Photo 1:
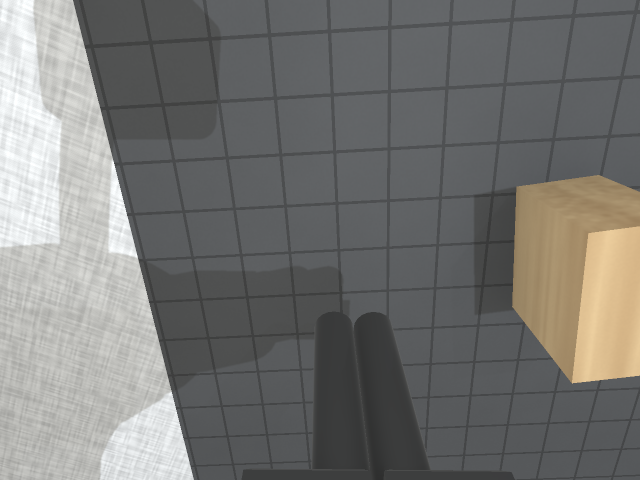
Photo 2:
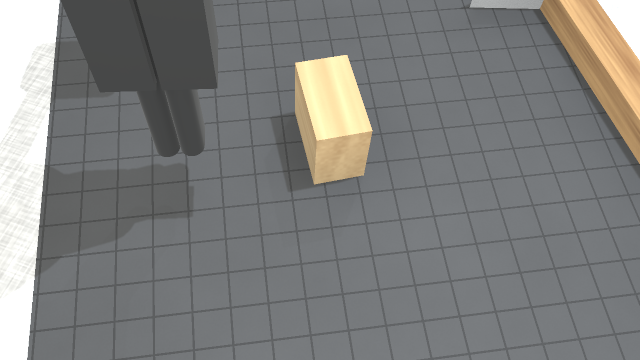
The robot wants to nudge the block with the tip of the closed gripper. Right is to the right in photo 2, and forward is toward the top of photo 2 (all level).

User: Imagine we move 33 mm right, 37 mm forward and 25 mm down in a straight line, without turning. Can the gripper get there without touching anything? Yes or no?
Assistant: Yes
